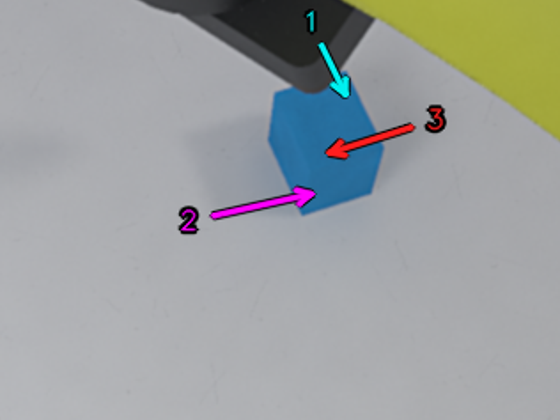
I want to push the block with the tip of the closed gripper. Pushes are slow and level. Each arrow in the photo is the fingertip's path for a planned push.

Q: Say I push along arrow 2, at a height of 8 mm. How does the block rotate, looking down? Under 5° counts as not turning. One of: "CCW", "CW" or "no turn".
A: CCW
